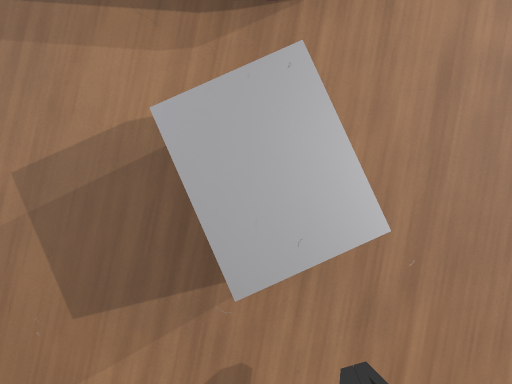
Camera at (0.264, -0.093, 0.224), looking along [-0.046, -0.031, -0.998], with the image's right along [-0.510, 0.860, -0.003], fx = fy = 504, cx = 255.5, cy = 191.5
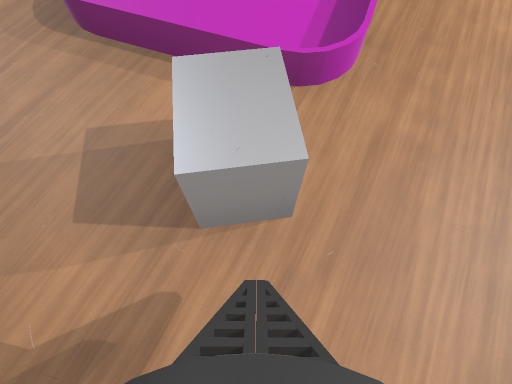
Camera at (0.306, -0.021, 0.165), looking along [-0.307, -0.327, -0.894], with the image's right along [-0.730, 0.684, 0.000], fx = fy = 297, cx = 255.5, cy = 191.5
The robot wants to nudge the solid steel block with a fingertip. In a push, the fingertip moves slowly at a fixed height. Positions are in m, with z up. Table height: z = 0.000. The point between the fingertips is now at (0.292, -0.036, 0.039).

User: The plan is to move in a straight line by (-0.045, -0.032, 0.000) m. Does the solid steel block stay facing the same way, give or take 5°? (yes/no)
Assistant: no

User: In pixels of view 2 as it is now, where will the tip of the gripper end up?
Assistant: (278, 172)
